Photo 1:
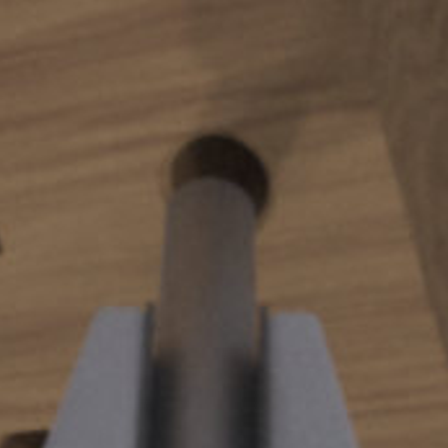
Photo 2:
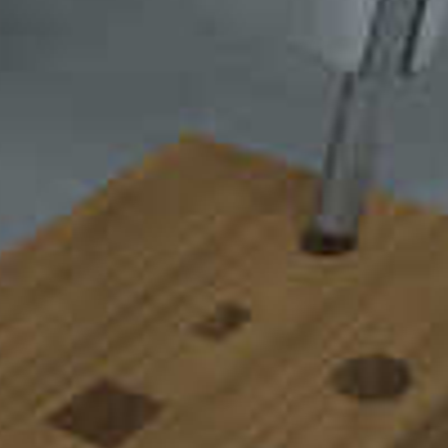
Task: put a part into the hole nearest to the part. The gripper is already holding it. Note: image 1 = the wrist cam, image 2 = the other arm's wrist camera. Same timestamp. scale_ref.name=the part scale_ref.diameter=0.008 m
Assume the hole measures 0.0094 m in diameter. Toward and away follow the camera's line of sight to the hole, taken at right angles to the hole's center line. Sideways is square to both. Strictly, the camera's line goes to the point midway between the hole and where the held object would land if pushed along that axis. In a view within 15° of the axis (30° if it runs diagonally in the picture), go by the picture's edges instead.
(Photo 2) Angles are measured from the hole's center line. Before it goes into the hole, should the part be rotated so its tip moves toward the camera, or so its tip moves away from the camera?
It should be rotated so its tip moves away from the camera.
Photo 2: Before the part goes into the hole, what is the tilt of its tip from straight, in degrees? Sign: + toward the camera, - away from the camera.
+10°
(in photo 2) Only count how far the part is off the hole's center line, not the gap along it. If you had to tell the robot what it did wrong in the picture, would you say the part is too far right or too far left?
I'd say it's too far right.
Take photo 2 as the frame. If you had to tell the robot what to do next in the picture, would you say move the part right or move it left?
I'd say move it left.
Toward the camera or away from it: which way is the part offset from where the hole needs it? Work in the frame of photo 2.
Toward
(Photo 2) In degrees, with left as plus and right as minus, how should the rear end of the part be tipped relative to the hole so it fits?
+15°
